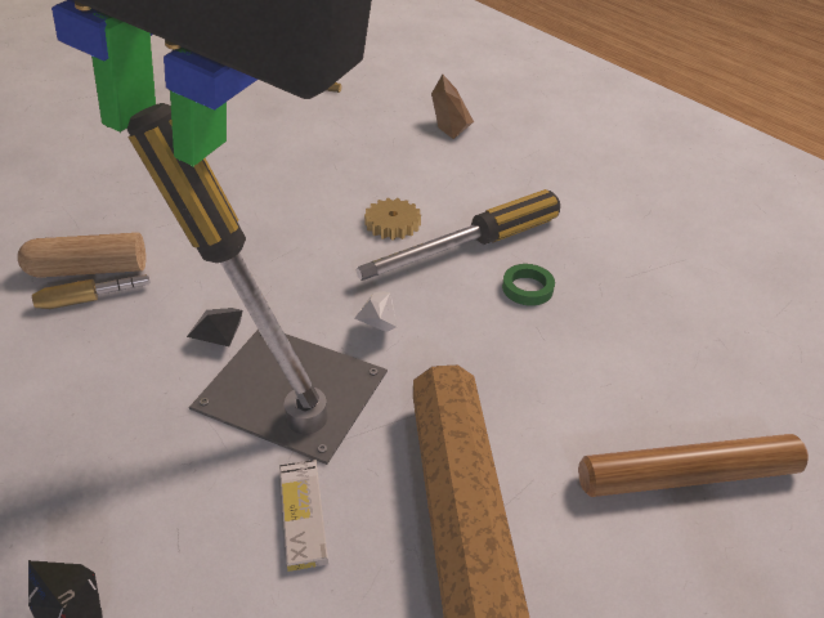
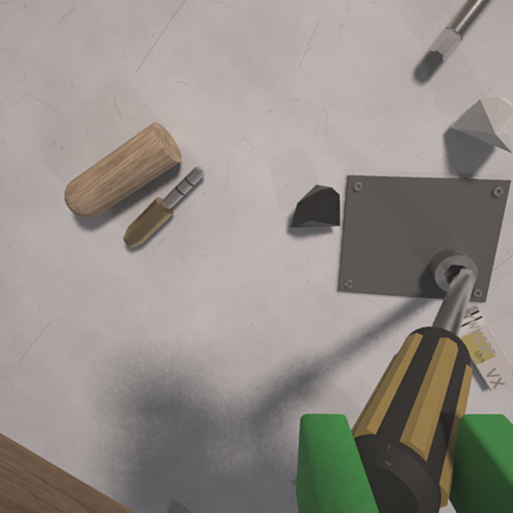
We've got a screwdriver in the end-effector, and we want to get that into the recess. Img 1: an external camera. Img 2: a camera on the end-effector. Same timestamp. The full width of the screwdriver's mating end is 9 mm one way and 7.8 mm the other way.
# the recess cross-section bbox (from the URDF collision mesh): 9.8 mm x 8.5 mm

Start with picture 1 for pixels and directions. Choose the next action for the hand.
Tilt the screwdriver's rear end 19° right and 14° towards the camera, pivoting on its leading end. Move the screwdriver 3.0 mm left and 2.4 mm away from the camera. Then guide it straight in.

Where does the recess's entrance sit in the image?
(305, 402)

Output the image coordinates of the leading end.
(311, 402)

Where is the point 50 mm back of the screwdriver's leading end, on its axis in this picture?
(264, 319)

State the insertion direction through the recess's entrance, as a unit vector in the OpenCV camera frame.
[-0.02, 0.74, 0.68]

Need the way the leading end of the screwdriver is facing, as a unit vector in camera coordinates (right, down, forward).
[0.34, 0.79, 0.50]

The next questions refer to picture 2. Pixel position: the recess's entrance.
(456, 274)

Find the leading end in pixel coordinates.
(465, 276)

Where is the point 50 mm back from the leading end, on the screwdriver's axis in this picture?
(451, 313)

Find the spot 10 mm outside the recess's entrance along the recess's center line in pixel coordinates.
(462, 281)

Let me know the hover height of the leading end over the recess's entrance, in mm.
1.7 mm

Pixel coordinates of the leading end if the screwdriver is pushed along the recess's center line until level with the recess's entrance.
(464, 275)

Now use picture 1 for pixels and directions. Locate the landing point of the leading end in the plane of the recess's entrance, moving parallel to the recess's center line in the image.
(312, 405)

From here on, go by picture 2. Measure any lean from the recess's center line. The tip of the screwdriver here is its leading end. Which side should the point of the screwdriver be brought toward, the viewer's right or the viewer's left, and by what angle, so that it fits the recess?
The viewer's left, 23°

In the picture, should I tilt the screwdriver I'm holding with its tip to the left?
Yes
